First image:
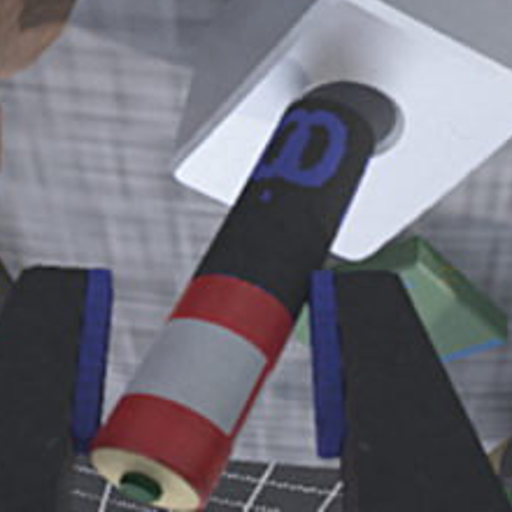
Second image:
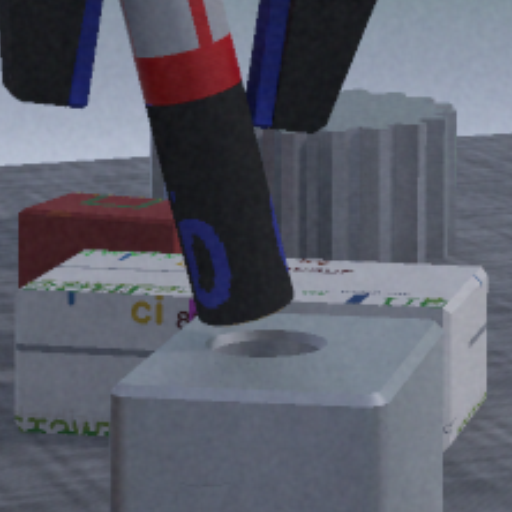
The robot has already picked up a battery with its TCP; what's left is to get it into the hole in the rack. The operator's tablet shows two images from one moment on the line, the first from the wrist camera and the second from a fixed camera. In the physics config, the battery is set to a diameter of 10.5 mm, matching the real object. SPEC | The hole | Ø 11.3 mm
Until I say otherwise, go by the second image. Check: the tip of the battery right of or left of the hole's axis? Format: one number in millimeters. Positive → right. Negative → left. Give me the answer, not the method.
-2.0
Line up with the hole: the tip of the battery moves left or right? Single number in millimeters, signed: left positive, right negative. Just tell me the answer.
-2.0
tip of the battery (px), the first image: (329, 130)
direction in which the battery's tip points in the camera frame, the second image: [0.21, 0.96, 0.20]
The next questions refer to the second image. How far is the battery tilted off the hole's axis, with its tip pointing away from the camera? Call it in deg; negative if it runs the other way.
5
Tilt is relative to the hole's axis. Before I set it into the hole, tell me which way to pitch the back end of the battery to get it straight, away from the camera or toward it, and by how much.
Away from the camera by 5°
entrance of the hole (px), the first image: (344, 122)
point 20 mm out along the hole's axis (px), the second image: (267, 157)
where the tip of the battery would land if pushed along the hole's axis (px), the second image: (247, 340)
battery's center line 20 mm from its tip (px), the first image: (258, 272)
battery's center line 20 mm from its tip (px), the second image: (203, 132)
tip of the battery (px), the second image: (247, 309)
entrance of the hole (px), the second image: (266, 343)
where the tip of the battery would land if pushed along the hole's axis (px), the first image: (332, 108)
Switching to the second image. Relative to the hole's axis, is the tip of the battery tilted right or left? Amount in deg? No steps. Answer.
13° right
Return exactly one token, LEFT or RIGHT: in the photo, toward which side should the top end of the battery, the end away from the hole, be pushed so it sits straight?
RIGHT
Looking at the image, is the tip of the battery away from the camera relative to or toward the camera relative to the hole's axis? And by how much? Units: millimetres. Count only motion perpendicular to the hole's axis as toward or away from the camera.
1.6 mm away
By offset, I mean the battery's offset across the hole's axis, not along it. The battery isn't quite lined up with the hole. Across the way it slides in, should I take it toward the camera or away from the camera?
toward
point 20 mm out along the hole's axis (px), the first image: (328, 267)
